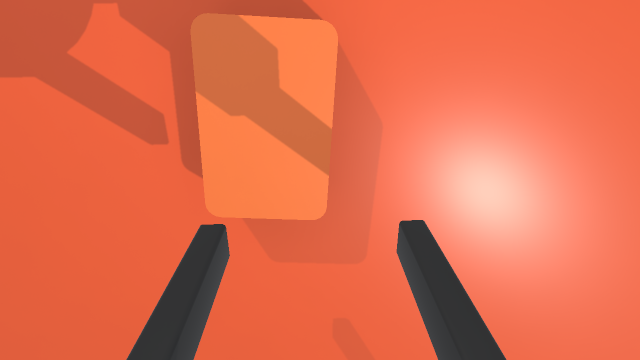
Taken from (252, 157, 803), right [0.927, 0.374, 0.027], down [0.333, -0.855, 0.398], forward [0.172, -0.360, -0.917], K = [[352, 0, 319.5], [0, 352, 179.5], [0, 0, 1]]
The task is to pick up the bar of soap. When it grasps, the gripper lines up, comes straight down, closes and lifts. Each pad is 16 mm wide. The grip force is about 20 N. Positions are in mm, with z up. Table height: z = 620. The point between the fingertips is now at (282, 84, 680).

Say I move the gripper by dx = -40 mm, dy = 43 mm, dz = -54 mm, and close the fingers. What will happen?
It's held firmly, and lifts cleanly.
